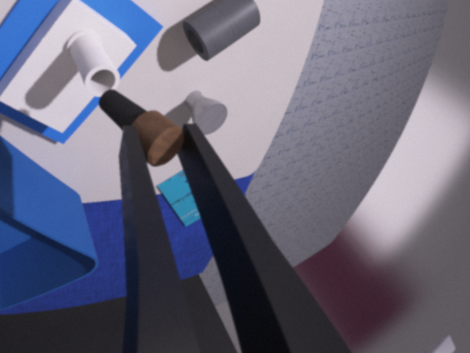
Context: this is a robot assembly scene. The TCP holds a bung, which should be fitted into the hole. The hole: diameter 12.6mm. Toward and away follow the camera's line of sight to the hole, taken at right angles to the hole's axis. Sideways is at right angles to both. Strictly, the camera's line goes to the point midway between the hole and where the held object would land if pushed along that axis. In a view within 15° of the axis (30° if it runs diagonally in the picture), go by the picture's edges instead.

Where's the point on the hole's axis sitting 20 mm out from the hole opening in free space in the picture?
[115, 104]
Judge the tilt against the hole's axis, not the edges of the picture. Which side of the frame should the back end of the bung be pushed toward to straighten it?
Left
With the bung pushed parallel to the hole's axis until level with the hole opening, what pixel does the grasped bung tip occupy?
[99, 82]
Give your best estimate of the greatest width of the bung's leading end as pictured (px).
24
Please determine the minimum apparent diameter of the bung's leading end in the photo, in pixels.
17
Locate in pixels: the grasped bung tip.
[108, 99]
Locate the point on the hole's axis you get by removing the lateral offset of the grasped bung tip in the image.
[112, 98]
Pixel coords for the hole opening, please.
[102, 81]
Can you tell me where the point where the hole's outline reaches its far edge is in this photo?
[107, 91]
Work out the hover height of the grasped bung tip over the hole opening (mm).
15.4
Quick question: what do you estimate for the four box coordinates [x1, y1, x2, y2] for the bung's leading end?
[98, 89, 118, 110]
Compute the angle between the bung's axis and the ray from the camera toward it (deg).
45
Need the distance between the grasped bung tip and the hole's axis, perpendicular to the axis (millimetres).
1.5
